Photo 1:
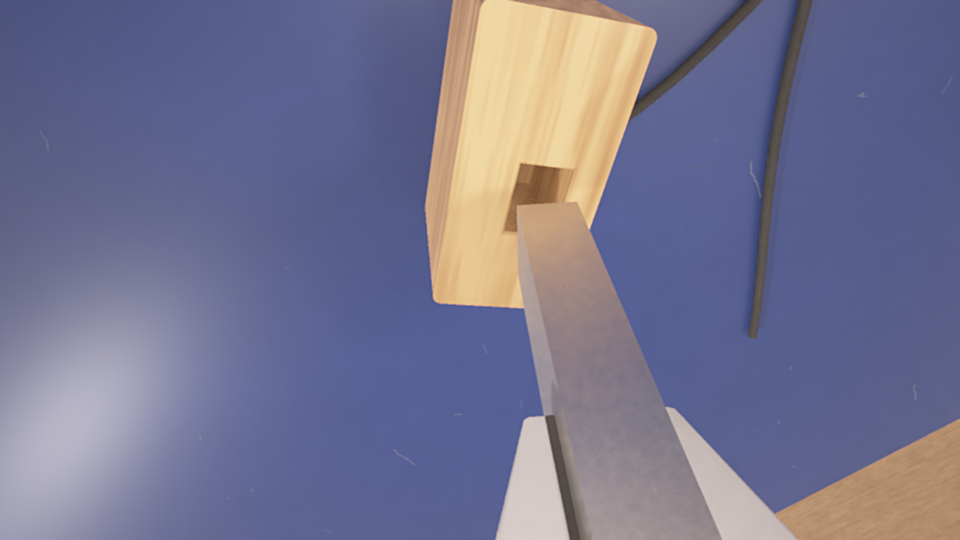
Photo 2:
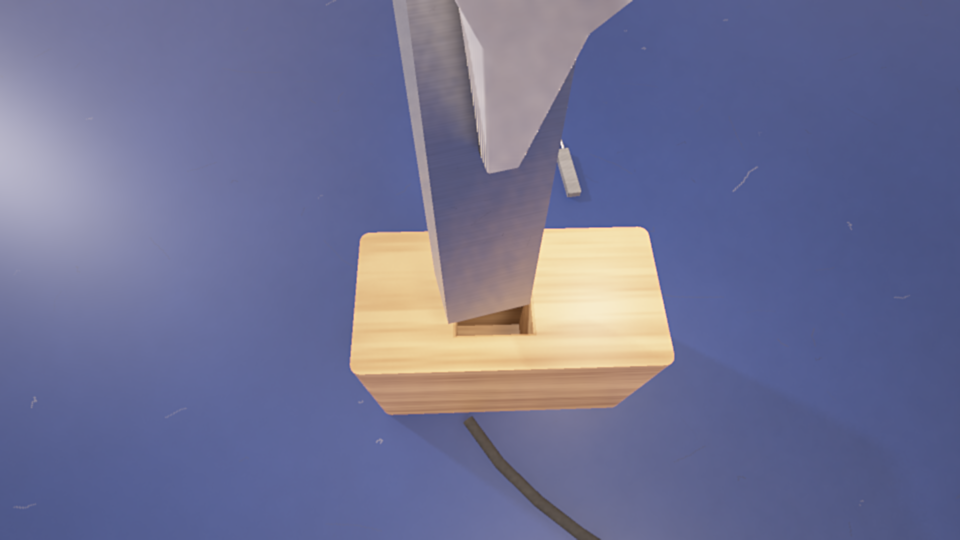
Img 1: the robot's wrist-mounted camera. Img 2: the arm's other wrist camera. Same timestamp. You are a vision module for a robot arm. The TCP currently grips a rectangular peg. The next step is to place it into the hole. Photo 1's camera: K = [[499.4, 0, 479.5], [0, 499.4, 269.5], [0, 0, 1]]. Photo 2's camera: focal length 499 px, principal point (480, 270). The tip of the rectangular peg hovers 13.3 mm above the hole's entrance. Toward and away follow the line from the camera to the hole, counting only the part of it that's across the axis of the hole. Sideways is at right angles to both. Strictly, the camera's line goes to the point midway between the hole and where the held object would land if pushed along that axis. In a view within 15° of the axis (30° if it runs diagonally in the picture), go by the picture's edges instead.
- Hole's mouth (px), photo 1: (538, 202)
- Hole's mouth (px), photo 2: (493, 308)
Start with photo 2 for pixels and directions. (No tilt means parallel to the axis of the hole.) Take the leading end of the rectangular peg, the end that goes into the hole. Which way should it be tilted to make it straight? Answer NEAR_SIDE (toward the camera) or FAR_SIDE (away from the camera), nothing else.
FAR_SIDE
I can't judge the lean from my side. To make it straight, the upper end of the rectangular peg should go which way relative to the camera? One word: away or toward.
toward
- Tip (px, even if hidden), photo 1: (545, 237)
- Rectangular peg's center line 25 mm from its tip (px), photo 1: (561, 293)
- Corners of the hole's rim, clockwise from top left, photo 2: (454, 283), (529, 281), (534, 333), (455, 335)
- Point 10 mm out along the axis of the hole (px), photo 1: (546, 219)
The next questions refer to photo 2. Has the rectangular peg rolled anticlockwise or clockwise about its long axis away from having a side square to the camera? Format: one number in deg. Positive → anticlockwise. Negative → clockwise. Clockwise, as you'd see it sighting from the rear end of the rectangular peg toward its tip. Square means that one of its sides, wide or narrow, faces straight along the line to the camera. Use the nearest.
+15.7
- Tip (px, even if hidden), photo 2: (481, 289)
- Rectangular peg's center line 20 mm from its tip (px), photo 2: (481, 248)
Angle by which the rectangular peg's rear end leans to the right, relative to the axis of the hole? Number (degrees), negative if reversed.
-1.4
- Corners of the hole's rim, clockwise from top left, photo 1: (520, 163), (575, 170), (554, 236), (504, 232)
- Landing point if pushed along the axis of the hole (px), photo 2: (480, 307)
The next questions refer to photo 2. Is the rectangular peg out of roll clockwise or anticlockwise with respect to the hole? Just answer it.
Anticlockwise
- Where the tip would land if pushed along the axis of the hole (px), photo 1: (535, 213)
